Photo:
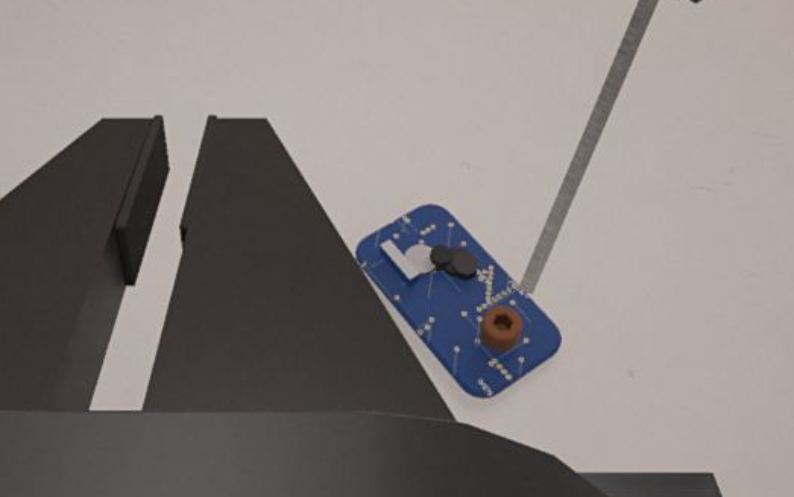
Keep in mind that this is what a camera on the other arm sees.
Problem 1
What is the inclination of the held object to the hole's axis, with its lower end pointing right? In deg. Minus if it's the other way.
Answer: -6
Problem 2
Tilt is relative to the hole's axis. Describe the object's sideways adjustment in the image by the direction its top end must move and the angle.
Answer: Left, 6°
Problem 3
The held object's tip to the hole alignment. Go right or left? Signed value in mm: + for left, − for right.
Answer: +2.5
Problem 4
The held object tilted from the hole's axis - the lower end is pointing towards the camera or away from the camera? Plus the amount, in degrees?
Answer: Towards, 26°
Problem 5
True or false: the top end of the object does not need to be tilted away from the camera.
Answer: True
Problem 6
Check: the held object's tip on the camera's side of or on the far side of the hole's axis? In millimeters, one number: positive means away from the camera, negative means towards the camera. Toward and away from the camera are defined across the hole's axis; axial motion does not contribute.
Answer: -2.0
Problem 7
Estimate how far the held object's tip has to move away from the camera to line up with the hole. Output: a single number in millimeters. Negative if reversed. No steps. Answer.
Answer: +2.0
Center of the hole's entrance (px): (502, 322)
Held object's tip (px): (526, 289)
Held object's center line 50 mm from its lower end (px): (632, 38)
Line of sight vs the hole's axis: 31°
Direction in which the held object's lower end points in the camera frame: [-0.25, 0.85, 0.45]
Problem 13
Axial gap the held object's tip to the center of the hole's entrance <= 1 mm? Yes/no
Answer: No
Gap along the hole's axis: 16.7 mm
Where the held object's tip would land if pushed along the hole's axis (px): (513, 334)
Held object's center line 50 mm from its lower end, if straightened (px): (580, 100)
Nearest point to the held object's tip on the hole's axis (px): (515, 276)
